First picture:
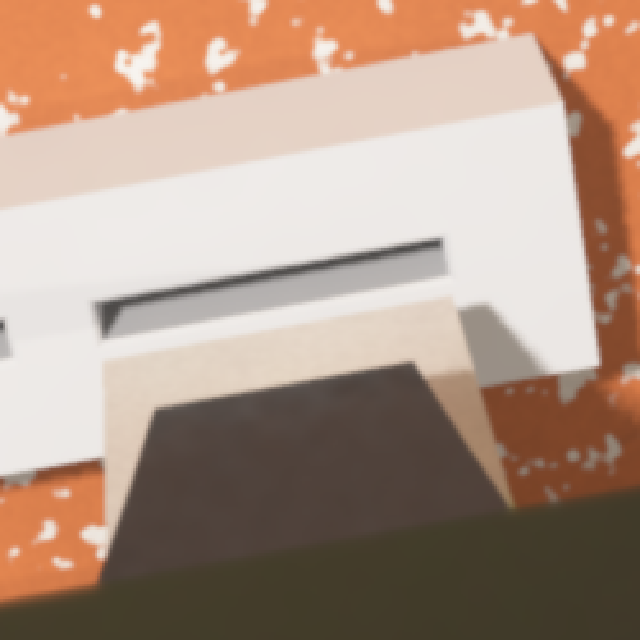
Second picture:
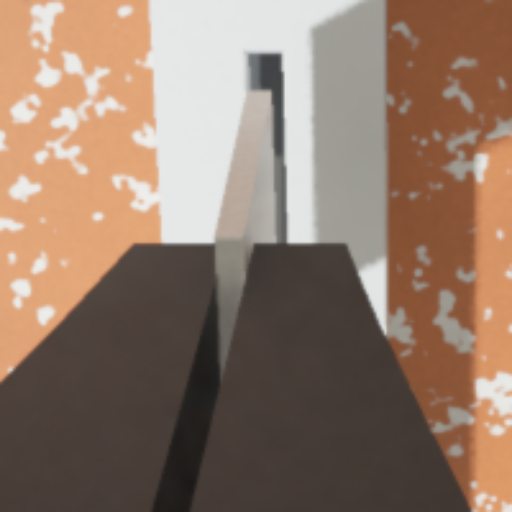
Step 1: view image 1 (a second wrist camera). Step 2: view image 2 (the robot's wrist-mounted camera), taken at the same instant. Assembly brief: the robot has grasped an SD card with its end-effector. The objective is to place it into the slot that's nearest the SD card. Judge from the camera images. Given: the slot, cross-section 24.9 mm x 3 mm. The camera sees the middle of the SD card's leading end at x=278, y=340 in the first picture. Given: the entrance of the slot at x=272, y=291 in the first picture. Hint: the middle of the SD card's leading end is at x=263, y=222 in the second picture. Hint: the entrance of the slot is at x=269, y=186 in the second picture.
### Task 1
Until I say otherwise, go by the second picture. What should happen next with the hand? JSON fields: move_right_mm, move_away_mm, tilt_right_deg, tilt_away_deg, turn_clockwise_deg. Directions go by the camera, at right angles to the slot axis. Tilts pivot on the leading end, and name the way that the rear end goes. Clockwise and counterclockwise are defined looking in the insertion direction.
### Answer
{"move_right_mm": 0.0, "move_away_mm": 0.0, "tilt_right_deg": 0, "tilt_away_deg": 0, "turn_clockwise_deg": 0}
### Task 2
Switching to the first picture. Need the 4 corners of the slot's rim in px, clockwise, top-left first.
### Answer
x=94, y=305, x=444, y=239, x=450, y=278, x=102, y=343
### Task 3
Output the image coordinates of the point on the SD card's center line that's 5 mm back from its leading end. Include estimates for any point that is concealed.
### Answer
x=283, y=371
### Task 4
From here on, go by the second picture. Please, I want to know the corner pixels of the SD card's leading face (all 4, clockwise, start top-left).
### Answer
x=246, y=89, x=271, y=89, x=279, y=348, x=255, y=348
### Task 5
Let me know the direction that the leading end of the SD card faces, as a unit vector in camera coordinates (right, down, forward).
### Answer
[0.00, -0.41, 0.91]
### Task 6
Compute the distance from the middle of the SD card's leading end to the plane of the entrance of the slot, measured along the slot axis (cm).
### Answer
0.8 cm
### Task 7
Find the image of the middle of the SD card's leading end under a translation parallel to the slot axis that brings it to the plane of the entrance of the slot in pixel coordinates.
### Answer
x=269, y=187
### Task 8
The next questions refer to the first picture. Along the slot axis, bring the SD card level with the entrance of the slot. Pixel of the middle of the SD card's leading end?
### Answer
x=271, y=291
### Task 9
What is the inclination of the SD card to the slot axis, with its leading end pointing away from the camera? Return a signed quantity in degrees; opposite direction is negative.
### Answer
0
